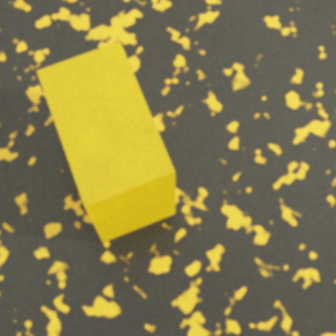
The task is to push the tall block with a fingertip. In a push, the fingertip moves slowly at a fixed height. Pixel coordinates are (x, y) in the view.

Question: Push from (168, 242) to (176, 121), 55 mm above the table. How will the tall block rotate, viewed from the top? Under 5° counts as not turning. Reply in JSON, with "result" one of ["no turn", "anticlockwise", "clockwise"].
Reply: {"result": "anticlockwise"}
